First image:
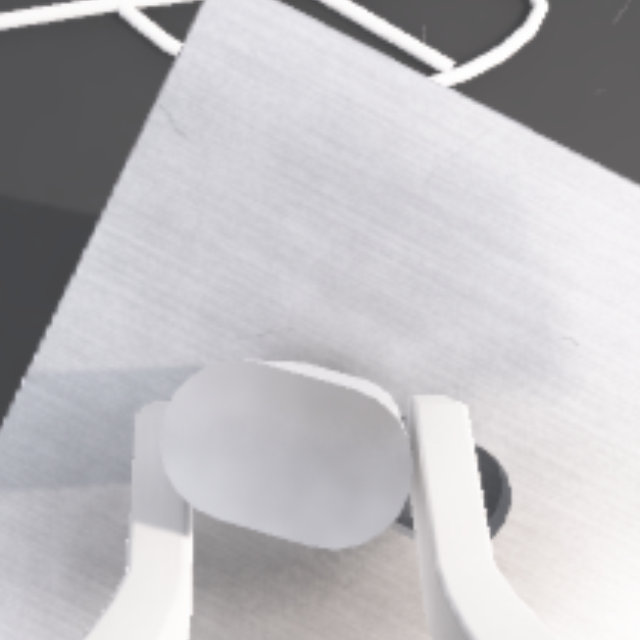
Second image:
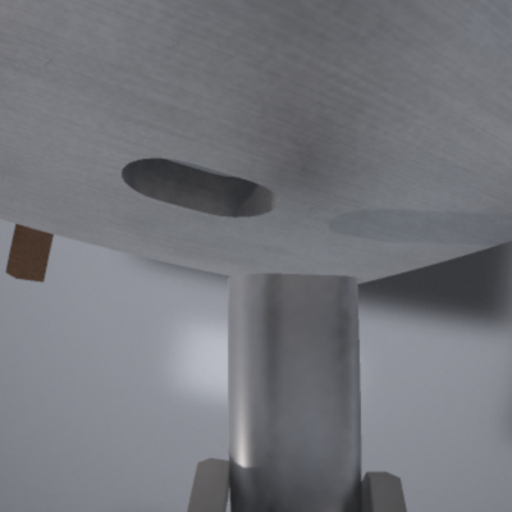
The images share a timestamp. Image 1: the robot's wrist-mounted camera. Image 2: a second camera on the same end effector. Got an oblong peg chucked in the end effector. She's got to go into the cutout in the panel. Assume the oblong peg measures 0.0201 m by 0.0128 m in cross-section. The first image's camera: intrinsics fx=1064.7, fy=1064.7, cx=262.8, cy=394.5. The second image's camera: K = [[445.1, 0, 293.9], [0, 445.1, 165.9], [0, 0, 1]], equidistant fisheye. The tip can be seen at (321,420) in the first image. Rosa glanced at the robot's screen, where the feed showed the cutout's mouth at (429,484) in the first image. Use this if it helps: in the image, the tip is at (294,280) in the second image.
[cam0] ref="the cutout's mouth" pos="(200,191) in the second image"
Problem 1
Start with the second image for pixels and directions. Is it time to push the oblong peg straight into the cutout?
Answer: No. Tilt the oblong peg's back end 4° left and 5° towards the camera, pivoting on its tip. Twist it 12° clockwise, as seen from its back end. Shift the oblong peg 14.7 mm left and 9.6 mm towards the camera. Then push it straight in.
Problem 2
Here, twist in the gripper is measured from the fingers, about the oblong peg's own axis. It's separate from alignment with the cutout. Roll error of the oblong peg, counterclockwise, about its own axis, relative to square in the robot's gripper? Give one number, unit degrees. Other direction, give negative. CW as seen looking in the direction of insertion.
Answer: -17
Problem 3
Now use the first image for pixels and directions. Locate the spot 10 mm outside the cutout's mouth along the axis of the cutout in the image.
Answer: (438,500)
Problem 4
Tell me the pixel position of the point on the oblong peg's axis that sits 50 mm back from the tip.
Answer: (285,454)
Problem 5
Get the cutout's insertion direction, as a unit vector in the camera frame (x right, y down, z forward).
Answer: [0.04, -0.11, 0.99]
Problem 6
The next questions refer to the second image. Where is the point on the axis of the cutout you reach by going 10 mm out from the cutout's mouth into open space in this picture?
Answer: (190,261)
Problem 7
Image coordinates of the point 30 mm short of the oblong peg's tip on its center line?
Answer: (296,471)
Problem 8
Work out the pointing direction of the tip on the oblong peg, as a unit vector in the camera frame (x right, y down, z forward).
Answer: [-0.01, -0.93, 0.37]
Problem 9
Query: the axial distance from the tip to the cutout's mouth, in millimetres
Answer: 9.2 mm
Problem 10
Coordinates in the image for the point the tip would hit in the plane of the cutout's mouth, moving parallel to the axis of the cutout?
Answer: (296,223)
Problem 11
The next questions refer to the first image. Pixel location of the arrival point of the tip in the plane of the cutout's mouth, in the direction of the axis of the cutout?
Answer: (320,411)
